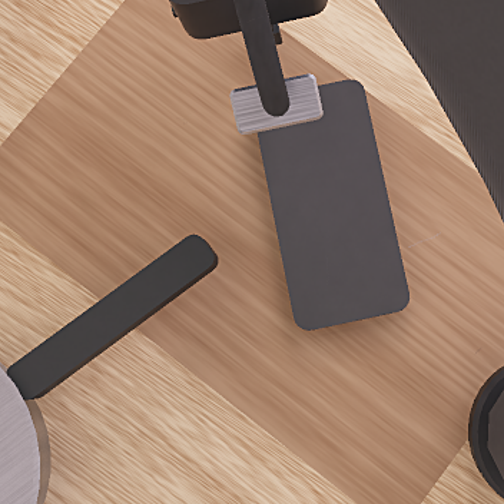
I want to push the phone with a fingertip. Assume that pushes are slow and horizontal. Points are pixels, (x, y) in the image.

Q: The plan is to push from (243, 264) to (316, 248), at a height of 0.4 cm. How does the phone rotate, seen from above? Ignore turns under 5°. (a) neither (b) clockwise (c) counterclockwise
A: c

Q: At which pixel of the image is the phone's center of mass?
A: (330, 202)

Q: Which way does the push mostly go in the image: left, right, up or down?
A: right
